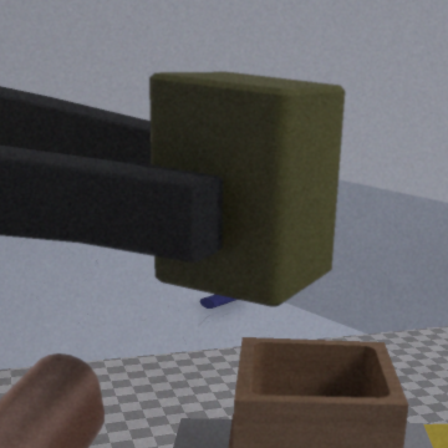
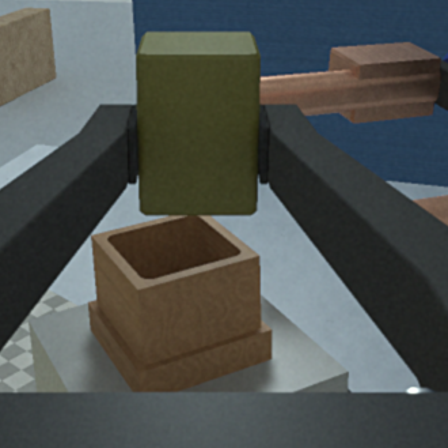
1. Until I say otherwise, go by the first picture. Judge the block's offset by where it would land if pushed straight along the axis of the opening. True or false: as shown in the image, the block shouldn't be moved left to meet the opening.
True

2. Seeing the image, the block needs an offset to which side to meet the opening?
The right

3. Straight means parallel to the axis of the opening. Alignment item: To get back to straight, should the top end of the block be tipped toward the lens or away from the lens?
The top end should be tipped 3° away from the lens.

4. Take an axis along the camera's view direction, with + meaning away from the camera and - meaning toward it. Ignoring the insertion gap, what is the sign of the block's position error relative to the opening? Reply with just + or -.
-

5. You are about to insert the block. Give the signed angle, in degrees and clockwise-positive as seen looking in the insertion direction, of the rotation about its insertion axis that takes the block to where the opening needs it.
-26°
